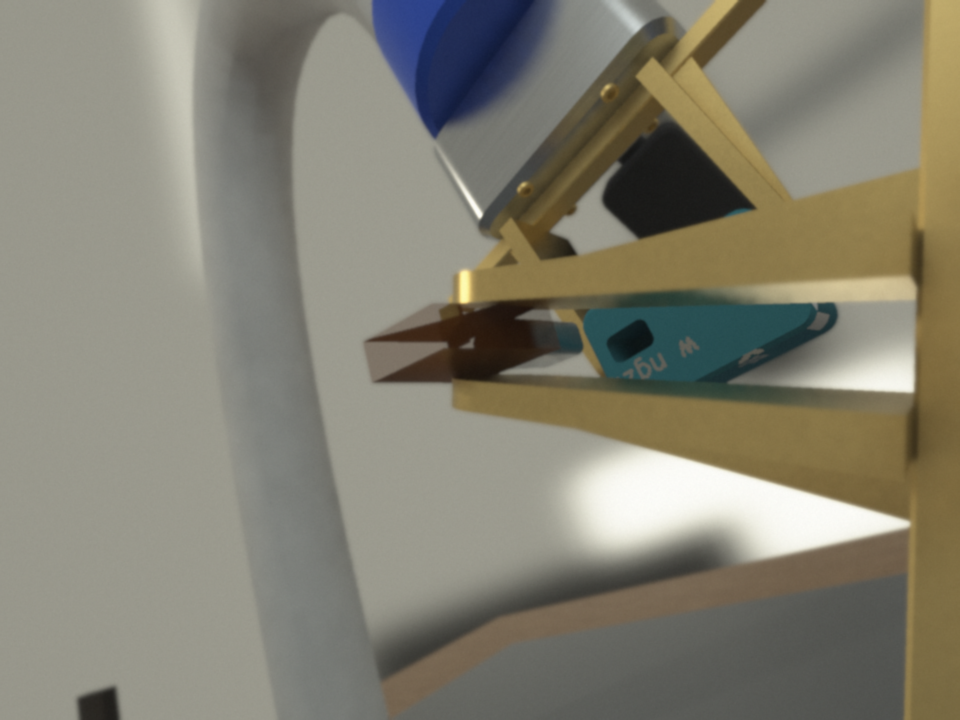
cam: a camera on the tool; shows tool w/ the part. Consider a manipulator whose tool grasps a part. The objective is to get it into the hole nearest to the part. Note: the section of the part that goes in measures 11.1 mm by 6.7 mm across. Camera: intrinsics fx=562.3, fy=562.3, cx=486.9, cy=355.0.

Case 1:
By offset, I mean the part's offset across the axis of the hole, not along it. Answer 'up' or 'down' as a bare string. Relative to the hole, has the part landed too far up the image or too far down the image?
down

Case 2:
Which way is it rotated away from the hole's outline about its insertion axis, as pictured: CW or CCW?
CW

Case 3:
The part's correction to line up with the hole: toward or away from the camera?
Toward

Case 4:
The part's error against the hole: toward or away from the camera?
Away

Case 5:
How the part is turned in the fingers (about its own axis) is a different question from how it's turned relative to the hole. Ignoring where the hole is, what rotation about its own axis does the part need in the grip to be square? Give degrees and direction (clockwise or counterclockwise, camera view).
20.0° clockwise

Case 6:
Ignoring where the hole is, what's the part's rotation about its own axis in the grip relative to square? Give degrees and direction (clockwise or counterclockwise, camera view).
20.0° counterclockwise
